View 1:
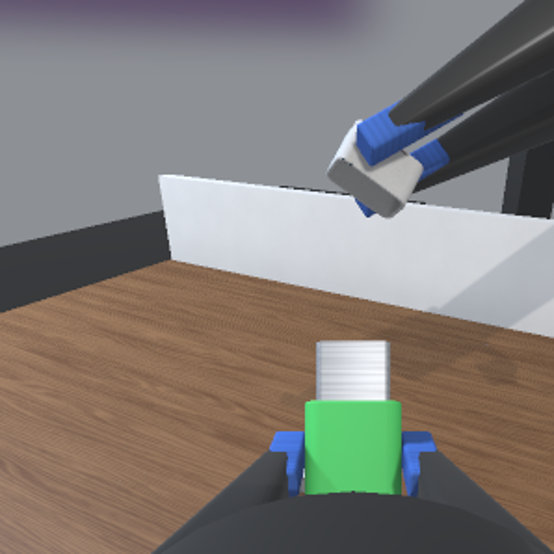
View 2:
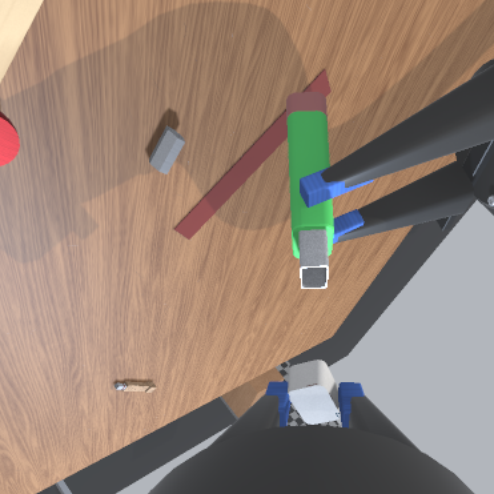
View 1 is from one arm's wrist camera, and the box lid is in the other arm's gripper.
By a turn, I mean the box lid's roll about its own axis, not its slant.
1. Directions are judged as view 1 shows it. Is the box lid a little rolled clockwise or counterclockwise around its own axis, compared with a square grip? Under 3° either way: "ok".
Clockwise

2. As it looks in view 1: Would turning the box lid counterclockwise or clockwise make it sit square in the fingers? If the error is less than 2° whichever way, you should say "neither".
Counterclockwise

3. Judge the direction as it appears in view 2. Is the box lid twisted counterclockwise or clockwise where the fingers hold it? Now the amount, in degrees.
Counterclockwise, 21°
